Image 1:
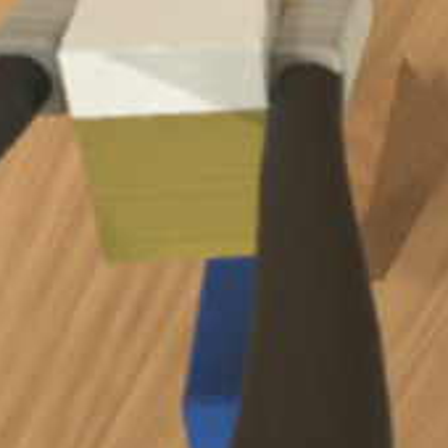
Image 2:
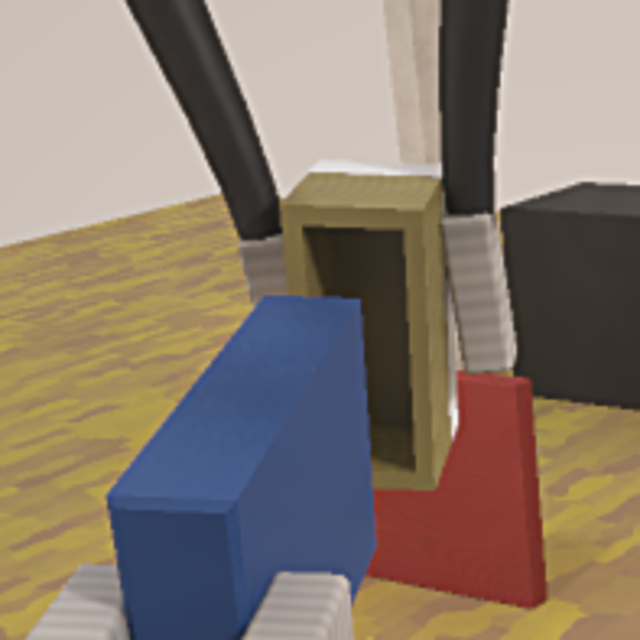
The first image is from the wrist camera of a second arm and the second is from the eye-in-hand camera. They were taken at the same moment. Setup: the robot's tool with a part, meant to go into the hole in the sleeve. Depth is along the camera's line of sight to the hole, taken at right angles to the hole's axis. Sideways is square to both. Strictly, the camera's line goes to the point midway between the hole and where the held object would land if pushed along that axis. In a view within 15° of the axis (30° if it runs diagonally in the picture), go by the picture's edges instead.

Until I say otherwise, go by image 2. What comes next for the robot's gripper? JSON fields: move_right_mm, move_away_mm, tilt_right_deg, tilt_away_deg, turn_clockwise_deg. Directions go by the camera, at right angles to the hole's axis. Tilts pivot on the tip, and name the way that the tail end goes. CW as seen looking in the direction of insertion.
{"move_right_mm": -0.1, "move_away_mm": -0.2, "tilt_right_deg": 0, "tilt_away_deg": 0, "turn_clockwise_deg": 0}
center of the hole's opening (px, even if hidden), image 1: (215, 150)
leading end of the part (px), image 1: (239, 308)
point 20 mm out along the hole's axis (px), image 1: (235, 281)
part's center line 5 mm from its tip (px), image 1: (243, 337)
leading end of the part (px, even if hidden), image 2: (324, 423)
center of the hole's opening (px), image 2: (361, 354)
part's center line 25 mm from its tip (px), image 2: (277, 509)
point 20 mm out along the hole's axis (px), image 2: (332, 407)
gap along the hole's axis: 24.6 mm
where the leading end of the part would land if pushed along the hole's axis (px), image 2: (361, 356)
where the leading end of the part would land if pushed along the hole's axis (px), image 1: (215, 149)
